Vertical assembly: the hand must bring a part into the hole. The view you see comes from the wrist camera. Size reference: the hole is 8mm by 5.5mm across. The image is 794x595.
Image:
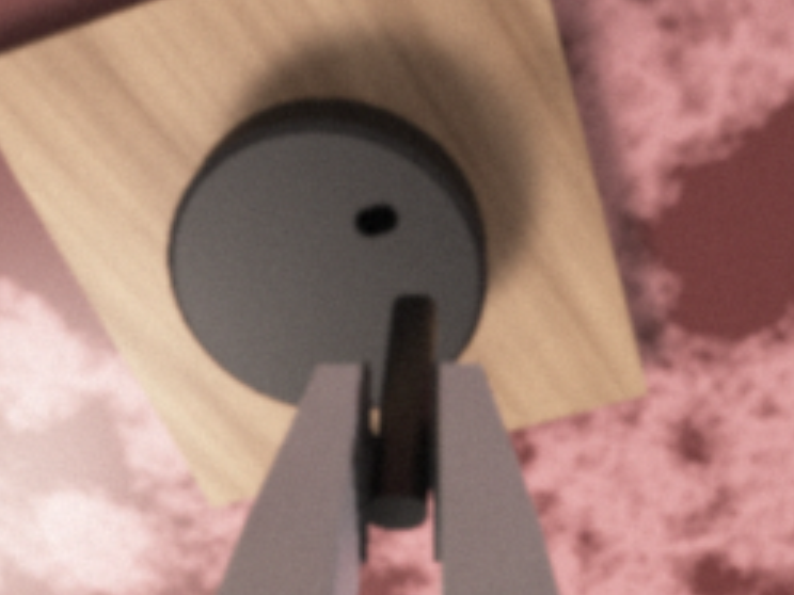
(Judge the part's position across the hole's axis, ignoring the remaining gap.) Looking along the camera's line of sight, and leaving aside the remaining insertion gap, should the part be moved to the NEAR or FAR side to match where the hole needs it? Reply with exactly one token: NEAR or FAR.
NEAR

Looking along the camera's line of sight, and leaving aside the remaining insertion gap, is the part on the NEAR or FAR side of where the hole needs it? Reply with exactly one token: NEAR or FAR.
FAR

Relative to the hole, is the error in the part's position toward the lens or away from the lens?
Away from the lens

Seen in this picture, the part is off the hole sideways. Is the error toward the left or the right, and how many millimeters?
Toward the right, 8.3 mm

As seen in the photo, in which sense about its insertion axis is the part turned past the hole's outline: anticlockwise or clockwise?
clockwise

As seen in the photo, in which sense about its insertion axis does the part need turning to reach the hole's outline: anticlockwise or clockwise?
anticlockwise

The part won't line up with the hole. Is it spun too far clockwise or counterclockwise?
It's spun 18° too far clockwise.
